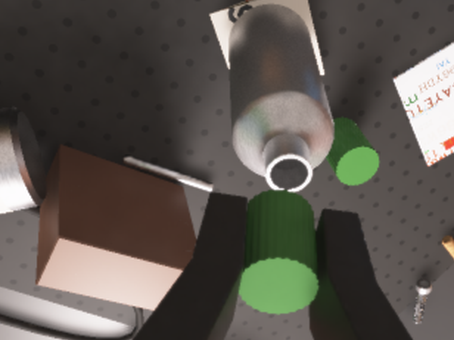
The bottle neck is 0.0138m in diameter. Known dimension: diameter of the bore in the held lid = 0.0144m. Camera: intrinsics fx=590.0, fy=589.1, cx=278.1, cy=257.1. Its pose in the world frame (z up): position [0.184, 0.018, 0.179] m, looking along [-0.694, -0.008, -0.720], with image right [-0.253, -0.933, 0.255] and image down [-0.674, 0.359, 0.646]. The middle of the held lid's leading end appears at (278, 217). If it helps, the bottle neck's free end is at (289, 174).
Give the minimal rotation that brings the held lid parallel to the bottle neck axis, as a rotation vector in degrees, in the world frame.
[4, -2, 0]
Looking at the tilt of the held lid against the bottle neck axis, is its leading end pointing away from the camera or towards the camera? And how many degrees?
Away, 2°
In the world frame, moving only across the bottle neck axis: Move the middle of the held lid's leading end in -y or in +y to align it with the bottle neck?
-y
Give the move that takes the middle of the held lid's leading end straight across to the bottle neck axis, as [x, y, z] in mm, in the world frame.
[-0.1, -4.6, 0.9]
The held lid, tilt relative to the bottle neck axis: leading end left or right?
Right
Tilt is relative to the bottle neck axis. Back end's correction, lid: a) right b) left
a
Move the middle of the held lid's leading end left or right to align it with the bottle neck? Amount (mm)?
Right, 5 mm
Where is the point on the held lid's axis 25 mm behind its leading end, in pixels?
(278, 284)
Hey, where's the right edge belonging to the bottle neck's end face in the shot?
(312, 171)
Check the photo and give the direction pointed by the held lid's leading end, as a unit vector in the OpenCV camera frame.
[0.00, -0.69, 0.72]
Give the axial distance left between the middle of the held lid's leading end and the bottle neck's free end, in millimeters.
18 mm
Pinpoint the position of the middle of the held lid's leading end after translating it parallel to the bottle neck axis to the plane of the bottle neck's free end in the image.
(273, 178)
